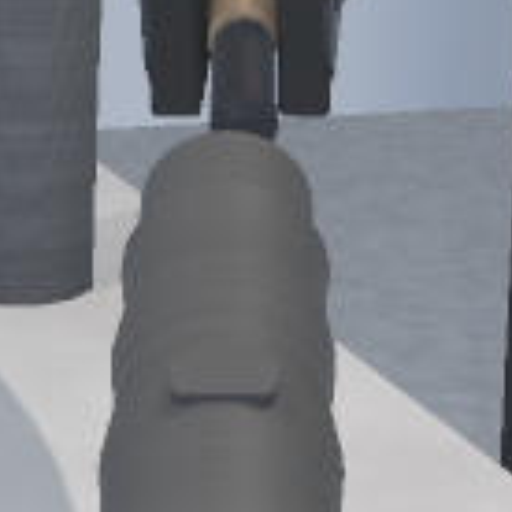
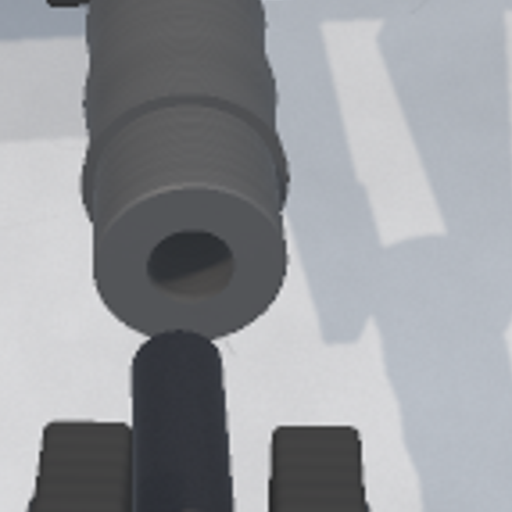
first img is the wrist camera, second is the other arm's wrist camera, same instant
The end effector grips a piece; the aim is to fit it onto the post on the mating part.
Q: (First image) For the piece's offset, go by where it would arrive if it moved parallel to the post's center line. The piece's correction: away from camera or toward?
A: Toward the camera.
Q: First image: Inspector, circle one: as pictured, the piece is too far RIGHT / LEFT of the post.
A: Left
